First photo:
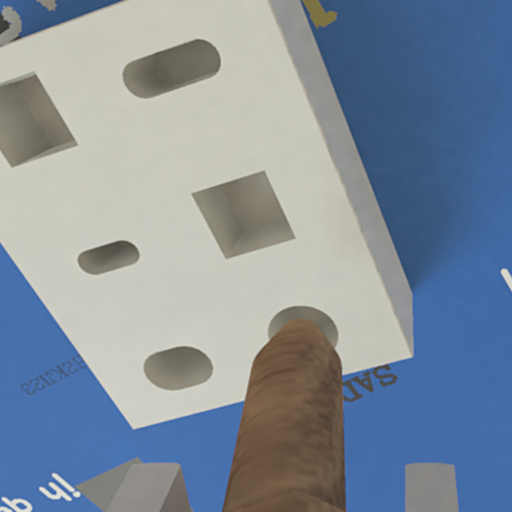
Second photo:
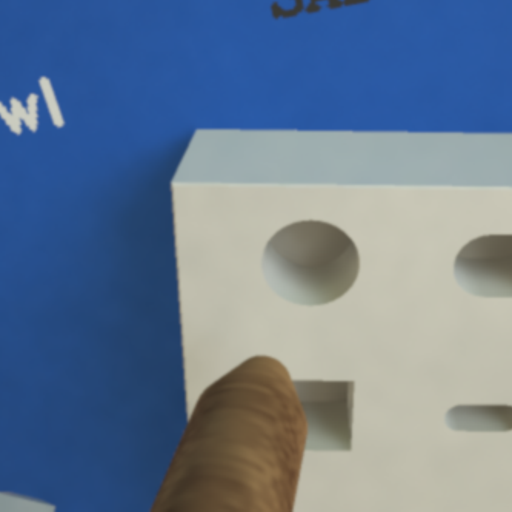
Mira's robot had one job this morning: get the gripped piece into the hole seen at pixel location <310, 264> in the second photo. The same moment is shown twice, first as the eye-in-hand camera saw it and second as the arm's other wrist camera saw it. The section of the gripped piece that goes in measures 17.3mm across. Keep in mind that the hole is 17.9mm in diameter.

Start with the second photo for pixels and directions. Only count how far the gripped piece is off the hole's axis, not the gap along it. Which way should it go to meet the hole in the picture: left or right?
Right
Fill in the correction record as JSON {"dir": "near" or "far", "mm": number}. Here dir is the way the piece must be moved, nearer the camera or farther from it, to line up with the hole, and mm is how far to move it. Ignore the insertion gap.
{"dir": "near", "mm": 11.9}
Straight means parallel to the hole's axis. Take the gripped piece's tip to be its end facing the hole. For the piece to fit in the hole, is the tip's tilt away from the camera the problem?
Yes
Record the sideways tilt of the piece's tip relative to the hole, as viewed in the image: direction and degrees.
Right, 8°
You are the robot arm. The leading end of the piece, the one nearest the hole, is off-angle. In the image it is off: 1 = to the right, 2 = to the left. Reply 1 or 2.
1
